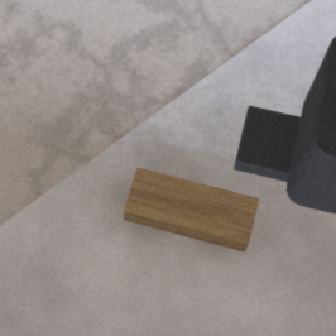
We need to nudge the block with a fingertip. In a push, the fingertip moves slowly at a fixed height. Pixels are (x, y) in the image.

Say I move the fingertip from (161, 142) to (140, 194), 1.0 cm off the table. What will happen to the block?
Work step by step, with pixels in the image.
In the image, it goes mostly down.
The center of mass is at (190, 209).
The push's line passes left of the center of mass.
Pushing down, left of the center of mass, turns it counterclockwise.
Answer: It slides, and turns counterclockwise by about 30° (seen from above).
